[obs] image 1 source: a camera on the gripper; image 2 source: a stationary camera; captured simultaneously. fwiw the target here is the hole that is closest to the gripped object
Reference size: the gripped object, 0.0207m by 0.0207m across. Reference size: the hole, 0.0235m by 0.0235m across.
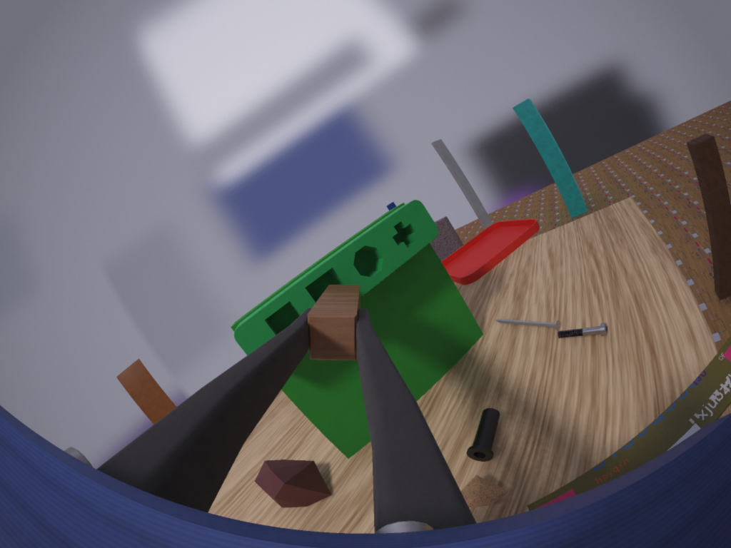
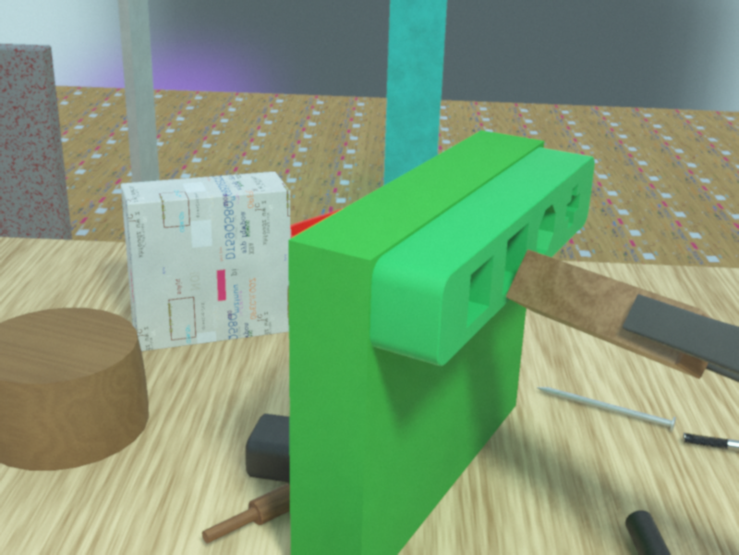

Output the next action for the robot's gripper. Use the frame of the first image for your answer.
Swing the gripped object's back end 19° right and 10° toward the top of the picture, pivoting on its tip. Twist it 35° counterclockwise, as seen from its back end. Move the gripped object 10.0 mm left and 5.5 mm toward the top of the picture. Then guide it straight in.
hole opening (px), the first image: [328, 291]
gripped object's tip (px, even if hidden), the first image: [344, 299]
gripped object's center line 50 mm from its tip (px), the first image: [338, 320]
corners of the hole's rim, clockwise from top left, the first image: [304, 287], [332, 267], [351, 294], [325, 315]
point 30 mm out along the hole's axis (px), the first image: [339, 292]
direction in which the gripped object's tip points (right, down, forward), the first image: [0.00, -0.13, 0.99]
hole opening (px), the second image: [515, 258]
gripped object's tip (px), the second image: [528, 280]
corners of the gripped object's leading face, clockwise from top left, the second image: [526, 251], [550, 267], [531, 308], [506, 294]
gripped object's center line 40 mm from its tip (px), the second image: [609, 311]
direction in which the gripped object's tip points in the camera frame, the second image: [-0.64, -0.28, 0.72]
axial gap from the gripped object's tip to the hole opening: 4.8 mm
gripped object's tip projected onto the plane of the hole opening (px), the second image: [517, 278]
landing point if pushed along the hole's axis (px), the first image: [342, 299]
